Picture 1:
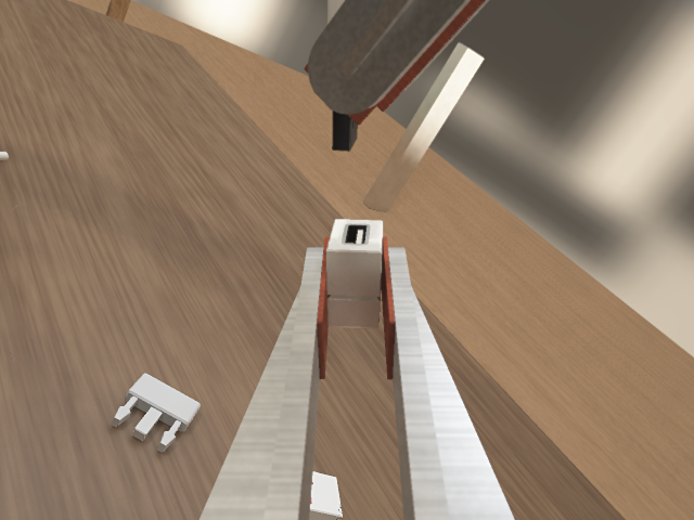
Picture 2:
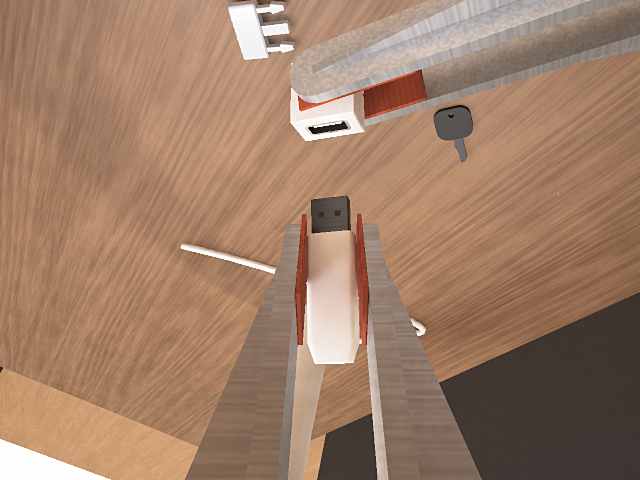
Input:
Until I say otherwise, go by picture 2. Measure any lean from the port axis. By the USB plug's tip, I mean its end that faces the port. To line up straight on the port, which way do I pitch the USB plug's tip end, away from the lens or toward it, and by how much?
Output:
Toward the lens, 1.6°
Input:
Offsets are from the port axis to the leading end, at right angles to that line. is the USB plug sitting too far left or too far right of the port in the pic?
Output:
too far right
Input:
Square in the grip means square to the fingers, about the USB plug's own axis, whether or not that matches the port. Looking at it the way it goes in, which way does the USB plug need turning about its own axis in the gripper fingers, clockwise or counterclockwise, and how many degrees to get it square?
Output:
13.3° clockwise
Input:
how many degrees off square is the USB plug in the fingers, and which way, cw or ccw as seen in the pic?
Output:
13.3° ccw
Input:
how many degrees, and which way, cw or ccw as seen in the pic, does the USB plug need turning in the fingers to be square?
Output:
13.3° cw
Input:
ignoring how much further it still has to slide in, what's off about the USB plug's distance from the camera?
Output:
it's too far
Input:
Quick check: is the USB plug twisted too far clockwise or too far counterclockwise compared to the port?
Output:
clockwise
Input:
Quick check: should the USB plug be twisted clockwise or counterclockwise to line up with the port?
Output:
counterclockwise
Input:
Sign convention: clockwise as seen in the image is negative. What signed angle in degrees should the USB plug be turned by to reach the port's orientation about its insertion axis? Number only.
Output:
4.7
